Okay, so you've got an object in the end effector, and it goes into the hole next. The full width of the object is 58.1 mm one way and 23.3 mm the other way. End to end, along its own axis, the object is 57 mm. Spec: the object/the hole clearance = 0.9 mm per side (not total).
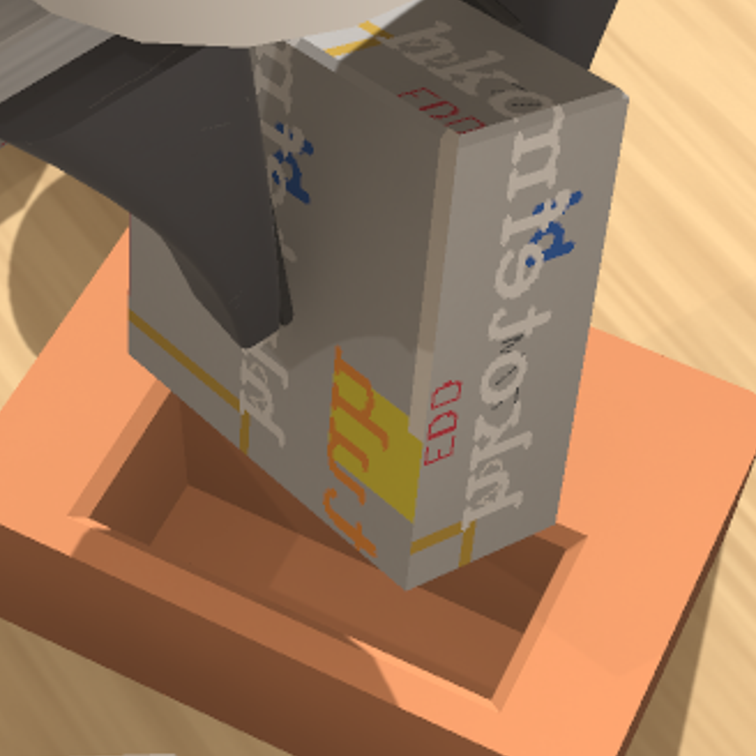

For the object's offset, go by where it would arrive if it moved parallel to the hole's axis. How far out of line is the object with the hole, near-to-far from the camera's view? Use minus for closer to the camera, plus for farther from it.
+1.4 mm

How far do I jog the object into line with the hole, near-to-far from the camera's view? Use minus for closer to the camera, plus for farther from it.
-1.4 mm

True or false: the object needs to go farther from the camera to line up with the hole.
False

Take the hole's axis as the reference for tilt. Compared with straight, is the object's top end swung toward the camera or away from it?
The top end is swung away from the camera.

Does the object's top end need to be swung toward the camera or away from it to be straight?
The top end needs to be swung toward the camera.

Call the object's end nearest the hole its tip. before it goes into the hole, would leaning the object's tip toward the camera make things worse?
yes

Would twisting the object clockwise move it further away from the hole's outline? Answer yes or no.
Yes

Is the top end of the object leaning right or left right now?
Right

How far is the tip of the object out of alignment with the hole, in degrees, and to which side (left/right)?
3 degrees, left

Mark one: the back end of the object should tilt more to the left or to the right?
left
